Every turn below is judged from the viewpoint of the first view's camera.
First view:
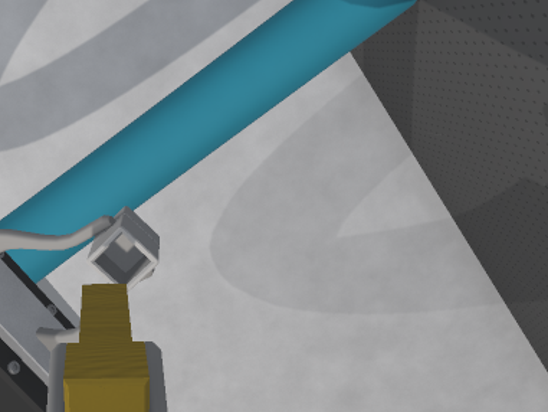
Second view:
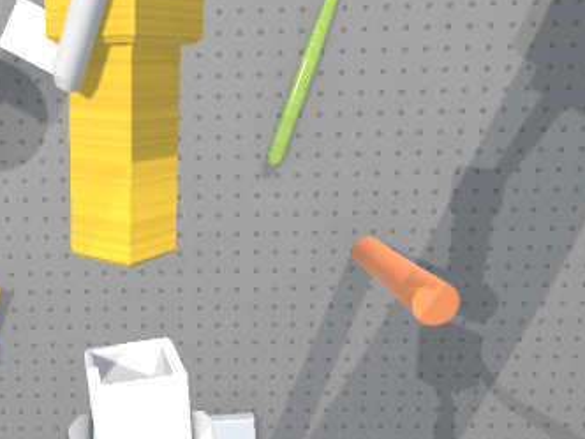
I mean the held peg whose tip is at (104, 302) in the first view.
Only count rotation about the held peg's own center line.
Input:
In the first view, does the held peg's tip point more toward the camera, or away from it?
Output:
Away
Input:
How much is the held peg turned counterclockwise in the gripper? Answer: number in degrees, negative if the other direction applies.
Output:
0
